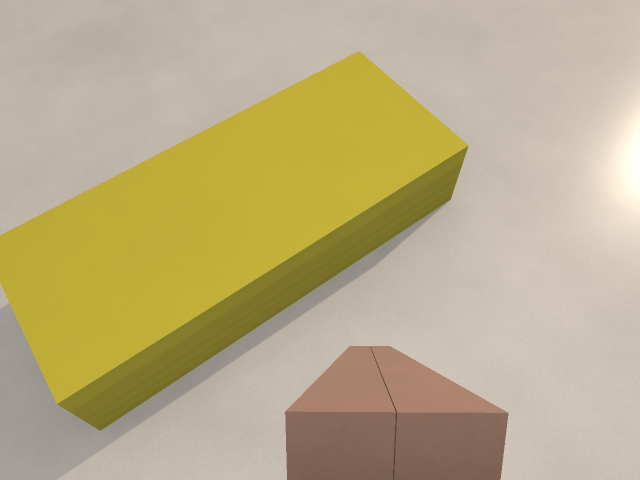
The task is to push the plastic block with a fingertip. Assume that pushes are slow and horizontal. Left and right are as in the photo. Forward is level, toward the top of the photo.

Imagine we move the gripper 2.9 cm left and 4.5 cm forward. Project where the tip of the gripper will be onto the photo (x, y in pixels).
(259, 220)

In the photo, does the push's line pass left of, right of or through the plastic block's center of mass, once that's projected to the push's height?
Through it

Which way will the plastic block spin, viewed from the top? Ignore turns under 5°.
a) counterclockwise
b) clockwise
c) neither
c

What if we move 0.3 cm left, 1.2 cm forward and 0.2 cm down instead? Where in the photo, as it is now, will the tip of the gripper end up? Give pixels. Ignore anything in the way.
(356, 328)
